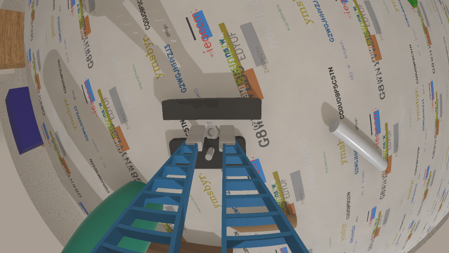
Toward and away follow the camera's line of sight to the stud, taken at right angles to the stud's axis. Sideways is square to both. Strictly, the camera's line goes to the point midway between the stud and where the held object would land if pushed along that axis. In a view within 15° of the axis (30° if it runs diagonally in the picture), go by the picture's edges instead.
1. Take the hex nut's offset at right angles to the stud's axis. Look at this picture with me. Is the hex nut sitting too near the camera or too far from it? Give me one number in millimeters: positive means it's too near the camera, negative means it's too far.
+24.7 mm
